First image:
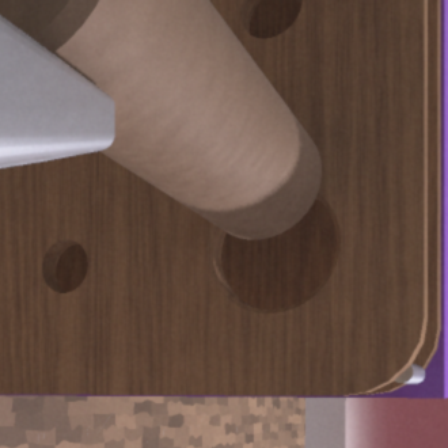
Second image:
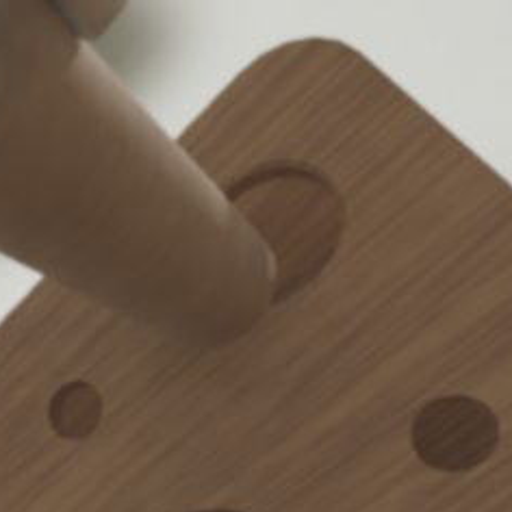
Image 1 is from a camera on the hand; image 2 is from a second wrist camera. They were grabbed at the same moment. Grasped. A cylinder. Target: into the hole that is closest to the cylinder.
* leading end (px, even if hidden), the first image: [262, 182]
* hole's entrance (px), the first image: [270, 246]
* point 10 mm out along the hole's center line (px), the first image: [258, 239]
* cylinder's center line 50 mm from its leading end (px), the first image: [185, 110]
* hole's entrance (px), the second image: [266, 234]
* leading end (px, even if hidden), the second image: [212, 288]
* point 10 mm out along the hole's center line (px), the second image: [255, 219]
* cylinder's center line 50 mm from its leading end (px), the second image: [122, 220]
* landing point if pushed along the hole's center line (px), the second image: [214, 290]
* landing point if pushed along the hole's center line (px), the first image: [264, 183]
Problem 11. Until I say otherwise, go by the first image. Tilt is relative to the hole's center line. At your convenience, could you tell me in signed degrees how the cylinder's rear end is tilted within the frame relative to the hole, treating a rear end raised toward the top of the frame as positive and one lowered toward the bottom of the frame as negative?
+2°
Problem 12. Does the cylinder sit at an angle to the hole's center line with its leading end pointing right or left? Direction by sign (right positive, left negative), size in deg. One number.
0
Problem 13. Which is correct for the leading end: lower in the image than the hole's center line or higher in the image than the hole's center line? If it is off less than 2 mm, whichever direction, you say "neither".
higher
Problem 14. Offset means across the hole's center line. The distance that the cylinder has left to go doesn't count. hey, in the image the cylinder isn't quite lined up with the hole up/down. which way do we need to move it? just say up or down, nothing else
down
